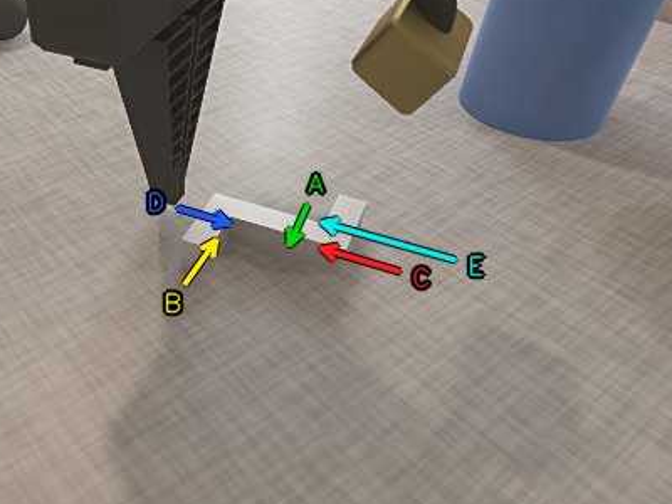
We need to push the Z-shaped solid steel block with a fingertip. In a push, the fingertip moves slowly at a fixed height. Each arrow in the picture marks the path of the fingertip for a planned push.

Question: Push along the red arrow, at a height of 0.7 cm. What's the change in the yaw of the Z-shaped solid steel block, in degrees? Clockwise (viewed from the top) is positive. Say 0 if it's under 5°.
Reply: 0
